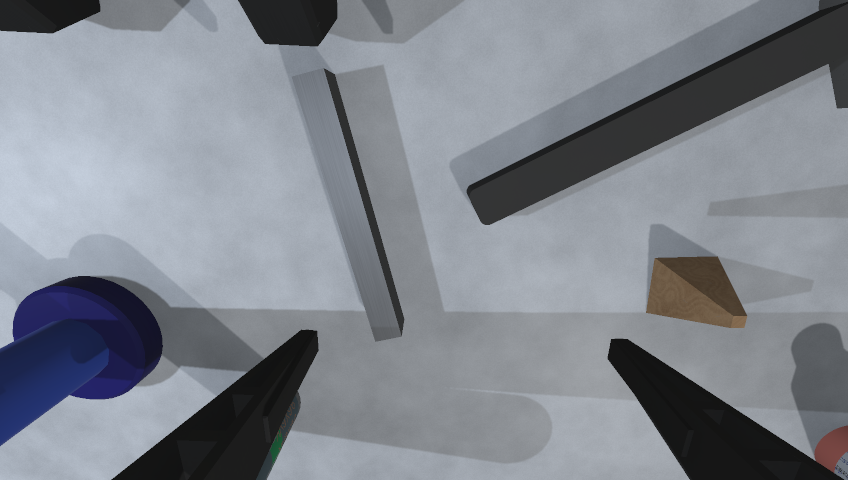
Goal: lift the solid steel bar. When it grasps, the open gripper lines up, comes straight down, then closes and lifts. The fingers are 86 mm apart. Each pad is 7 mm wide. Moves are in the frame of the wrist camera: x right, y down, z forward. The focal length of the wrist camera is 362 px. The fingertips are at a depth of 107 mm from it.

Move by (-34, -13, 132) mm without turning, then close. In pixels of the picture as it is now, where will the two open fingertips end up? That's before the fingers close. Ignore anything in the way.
(324, 265) and (454, 268)

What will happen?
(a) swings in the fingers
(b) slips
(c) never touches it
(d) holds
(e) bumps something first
a

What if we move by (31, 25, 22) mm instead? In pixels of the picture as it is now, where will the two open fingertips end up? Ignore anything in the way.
(421, 393) and (663, 400)

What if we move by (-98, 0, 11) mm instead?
(32, 330) and (290, 337)

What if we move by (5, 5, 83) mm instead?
(374, 305) and (538, 310)

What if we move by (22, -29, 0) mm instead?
(390, 243) and (682, 250)

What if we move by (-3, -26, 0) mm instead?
(307, 253) and (598, 260)

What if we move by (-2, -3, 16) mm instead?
(325, 319) and (578, 326)
